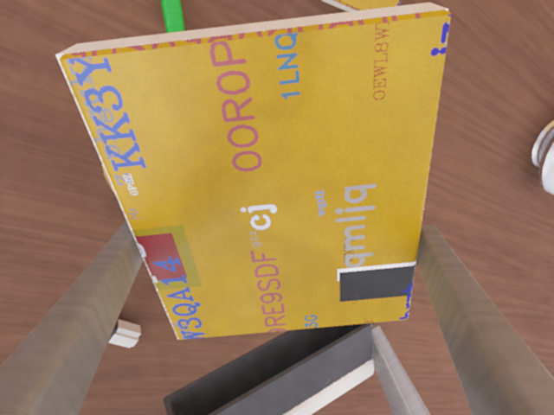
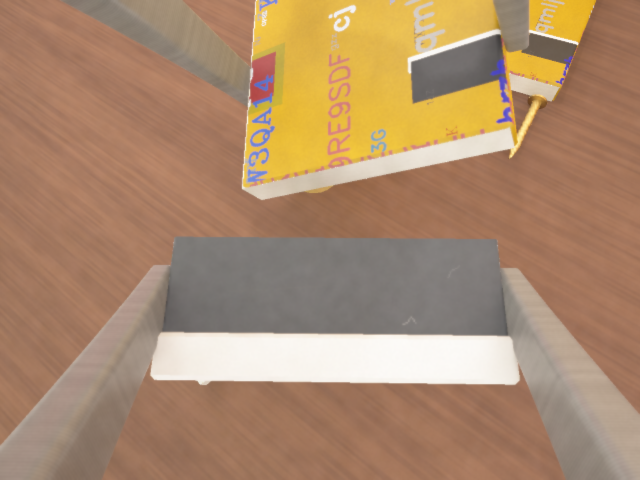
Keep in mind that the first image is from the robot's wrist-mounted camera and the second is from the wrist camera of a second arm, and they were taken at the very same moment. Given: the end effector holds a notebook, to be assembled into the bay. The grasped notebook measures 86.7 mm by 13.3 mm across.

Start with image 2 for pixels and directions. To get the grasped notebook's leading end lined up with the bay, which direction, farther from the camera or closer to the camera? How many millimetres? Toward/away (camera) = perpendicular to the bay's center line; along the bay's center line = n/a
Farther, 3.4 mm

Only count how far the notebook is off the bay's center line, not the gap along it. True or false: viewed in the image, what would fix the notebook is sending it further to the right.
False

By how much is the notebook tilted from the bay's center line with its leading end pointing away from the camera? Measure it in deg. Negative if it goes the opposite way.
1

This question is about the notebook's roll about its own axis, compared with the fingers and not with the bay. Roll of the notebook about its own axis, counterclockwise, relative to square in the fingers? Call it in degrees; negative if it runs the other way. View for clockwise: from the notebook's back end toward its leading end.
2

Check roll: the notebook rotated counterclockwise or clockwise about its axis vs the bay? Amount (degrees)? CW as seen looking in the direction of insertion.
Clockwise, 27 degrees
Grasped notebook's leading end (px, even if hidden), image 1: [291, 316]
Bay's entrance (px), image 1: [273, 358]
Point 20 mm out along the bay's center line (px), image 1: [267, 327]
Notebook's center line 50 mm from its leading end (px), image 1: [277, 212]
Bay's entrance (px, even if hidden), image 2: [334, 247]
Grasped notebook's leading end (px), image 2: [364, 170]
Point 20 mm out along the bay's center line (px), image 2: [335, 186]
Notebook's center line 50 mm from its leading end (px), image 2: [362, 36]
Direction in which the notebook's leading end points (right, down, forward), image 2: [-0.01, 0.96, -0.29]
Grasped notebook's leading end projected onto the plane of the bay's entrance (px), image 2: [366, 243]
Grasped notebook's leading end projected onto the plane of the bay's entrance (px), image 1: [297, 354]

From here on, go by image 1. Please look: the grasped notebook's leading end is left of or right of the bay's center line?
Right
